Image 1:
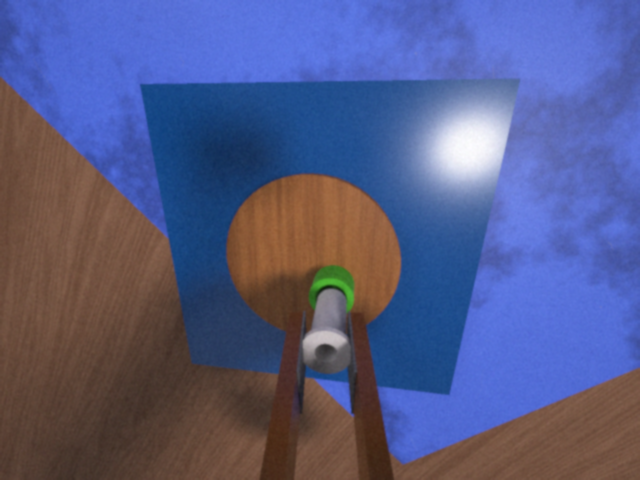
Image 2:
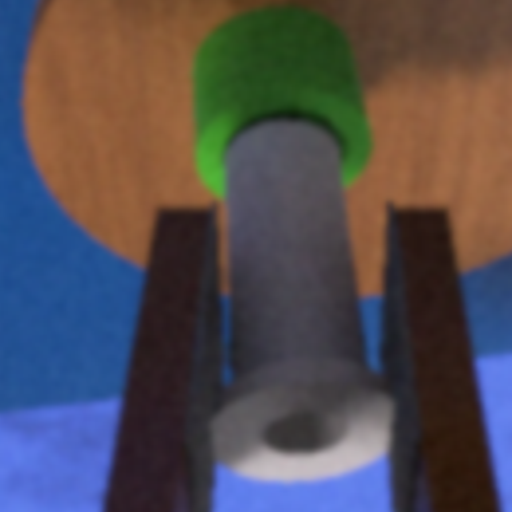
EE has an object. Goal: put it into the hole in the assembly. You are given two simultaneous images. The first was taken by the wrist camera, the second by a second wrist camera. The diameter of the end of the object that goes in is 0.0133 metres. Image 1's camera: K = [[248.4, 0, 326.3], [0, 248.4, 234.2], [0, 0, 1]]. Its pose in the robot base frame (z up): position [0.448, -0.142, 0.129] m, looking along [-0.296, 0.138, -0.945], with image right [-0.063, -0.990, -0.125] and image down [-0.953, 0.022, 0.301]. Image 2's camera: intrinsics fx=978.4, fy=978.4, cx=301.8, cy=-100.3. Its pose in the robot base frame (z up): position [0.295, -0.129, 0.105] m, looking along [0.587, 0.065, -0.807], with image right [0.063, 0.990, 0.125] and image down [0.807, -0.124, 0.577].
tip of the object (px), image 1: (331, 301)
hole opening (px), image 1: (331, 298)
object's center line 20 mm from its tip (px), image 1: (328, 331)
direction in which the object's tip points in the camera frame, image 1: [0.08, -0.30, 0.95]
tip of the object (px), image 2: (281, 160)
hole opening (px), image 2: (285, 153)
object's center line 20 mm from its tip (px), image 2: (295, 320)
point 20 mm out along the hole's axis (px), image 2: (307, 309)
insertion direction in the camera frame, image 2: [-0.13, -0.58, 0.81]
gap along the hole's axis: 1.5 mm
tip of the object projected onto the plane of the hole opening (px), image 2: (280, 150)
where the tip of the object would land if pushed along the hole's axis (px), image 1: (332, 300)
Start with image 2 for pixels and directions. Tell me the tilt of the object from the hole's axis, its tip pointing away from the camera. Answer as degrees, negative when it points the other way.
0
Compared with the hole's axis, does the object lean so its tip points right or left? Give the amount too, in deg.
2 degrees right
